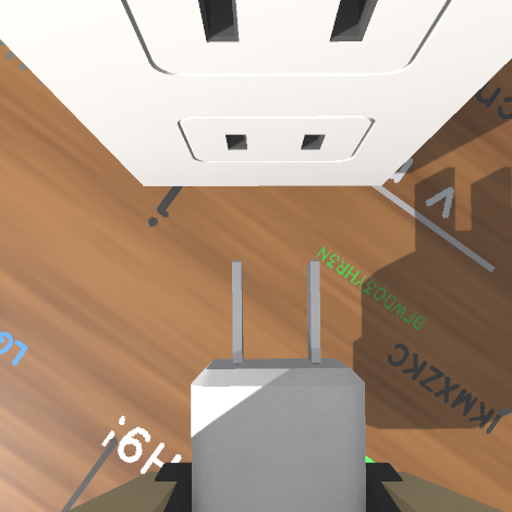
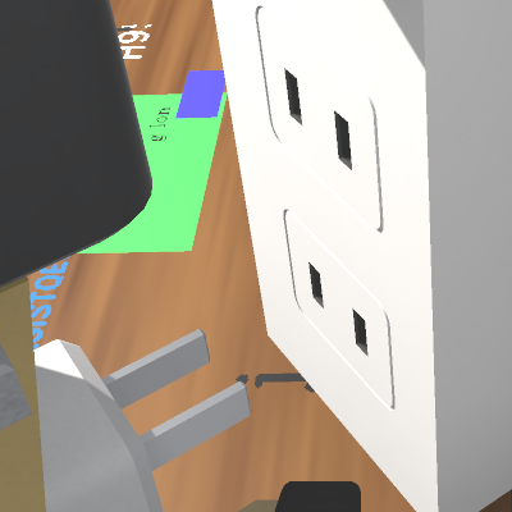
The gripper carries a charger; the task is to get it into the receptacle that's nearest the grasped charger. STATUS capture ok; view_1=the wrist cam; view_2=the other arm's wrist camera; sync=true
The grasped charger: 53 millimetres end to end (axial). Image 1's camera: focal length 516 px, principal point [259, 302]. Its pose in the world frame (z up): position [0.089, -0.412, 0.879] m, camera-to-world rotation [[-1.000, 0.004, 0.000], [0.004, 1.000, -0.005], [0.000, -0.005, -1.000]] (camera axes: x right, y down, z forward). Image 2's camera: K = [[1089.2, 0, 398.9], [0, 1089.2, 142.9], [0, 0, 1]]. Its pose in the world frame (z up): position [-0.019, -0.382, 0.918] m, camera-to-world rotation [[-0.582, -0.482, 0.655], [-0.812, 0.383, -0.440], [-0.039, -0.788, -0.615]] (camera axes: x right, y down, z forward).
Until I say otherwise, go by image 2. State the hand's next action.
It's lined up and straight, so slide it straight in.
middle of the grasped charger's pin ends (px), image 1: [275, 261]
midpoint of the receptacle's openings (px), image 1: [274, 142]
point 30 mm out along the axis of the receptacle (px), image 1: [275, 321]
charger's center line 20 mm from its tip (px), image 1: [276, 380]
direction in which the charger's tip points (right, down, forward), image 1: [-0.01, -1.00, 0.01]
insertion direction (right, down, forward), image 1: [0.00, -1.00, 0.00]
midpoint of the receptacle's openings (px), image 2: [337, 308]
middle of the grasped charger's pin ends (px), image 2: [226, 370]
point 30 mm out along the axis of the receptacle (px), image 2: [164, 401]
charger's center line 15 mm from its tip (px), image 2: [134, 419]
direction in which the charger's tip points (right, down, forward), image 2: [0.81, -0.38, 0.45]
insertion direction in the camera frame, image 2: [0.81, -0.38, 0.44]
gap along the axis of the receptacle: 19.9 mm
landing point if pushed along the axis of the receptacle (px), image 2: [338, 310]
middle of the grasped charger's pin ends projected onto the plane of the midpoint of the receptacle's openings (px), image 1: [274, 143]

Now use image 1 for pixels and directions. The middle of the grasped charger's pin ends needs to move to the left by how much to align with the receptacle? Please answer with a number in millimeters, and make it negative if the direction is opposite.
0.0
